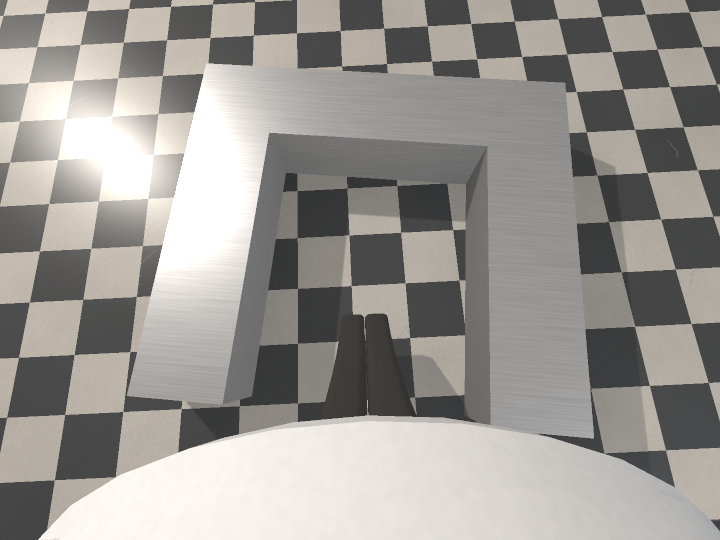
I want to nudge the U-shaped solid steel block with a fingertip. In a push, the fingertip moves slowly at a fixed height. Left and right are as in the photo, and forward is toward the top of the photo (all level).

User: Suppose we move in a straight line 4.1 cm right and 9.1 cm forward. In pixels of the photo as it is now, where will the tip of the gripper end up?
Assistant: [481, 65]

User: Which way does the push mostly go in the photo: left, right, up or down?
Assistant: up

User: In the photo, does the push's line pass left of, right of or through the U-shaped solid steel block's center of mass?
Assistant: Right of it

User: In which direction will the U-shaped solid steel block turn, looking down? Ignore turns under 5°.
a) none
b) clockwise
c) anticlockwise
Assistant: c

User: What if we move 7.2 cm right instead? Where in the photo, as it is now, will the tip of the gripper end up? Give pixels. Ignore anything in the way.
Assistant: [623, 332]

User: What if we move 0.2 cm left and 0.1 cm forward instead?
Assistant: [358, 328]
